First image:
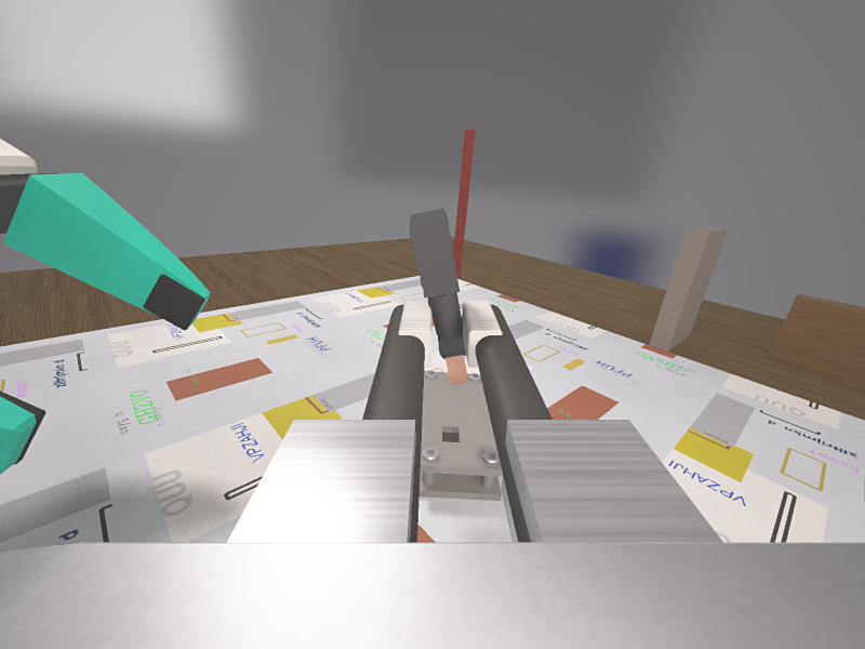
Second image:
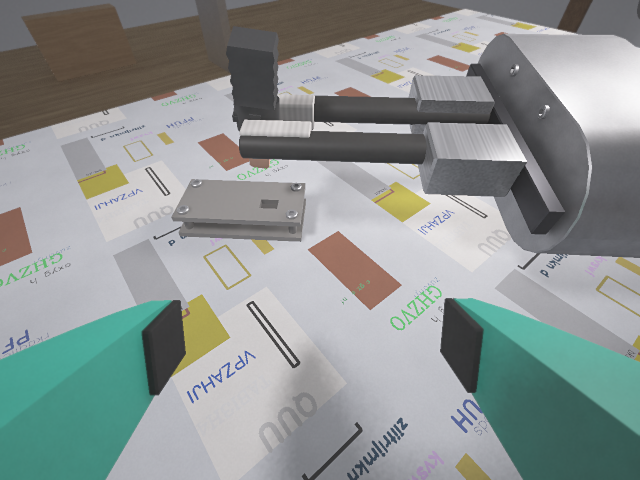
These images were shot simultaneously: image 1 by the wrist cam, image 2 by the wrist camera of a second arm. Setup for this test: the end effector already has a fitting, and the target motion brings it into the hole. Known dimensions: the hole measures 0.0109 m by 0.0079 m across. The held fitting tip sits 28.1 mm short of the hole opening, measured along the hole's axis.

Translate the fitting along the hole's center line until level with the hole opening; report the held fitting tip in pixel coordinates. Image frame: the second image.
(266, 202)
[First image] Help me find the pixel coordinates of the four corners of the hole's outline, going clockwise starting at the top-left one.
(441, 425), (458, 426), (460, 442), (442, 441)
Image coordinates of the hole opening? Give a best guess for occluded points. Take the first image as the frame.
(450, 434)
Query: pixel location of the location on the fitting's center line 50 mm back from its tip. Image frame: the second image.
(255, 85)
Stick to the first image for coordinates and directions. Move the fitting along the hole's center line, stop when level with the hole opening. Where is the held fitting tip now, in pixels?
(453, 431)
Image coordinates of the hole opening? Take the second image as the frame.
(269, 204)
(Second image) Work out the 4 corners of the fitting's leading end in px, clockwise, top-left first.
(254, 159), (268, 161), (266, 168), (253, 167)
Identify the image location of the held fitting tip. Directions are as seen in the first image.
(459, 378)
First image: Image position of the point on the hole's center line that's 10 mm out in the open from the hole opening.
(452, 415)
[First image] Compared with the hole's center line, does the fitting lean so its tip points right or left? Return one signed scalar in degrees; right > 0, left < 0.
14
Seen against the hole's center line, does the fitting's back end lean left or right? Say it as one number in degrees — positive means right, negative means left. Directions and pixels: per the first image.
-14
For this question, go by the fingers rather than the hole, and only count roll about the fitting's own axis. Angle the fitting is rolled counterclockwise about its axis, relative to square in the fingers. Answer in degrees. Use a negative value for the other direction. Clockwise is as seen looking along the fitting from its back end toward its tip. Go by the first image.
1
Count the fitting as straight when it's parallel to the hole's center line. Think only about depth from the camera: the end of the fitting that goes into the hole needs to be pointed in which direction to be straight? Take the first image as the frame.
Toward the camera
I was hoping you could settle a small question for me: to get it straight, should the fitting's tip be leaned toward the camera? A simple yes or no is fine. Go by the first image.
Yes
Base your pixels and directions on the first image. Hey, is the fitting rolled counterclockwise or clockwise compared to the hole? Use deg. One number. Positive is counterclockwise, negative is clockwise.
1
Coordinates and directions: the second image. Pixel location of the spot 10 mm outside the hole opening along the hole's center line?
(267, 191)
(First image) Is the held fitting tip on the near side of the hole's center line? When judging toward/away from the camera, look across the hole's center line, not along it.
no
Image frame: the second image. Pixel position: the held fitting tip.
(260, 164)
